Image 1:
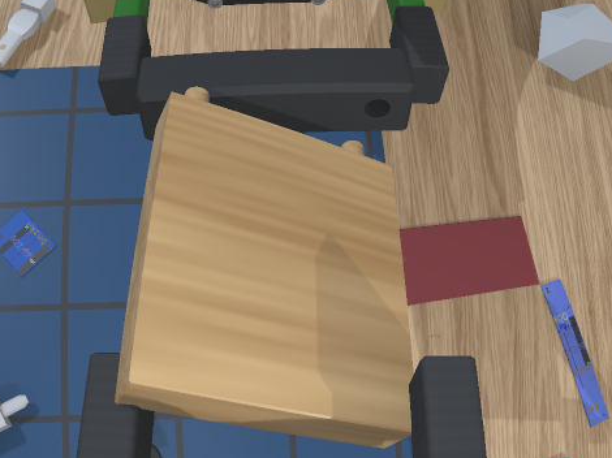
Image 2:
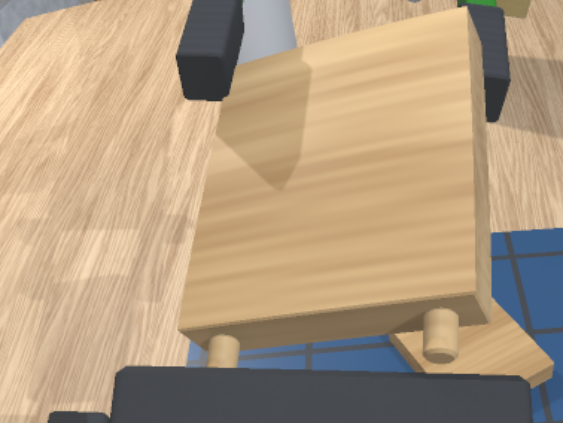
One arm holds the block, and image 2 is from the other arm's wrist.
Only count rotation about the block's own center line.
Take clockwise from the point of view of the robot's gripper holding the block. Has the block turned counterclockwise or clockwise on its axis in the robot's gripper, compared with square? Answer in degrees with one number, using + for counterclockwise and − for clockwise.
-25
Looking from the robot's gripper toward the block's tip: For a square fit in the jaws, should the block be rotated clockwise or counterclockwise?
counterclockwise
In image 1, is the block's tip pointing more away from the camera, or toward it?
away
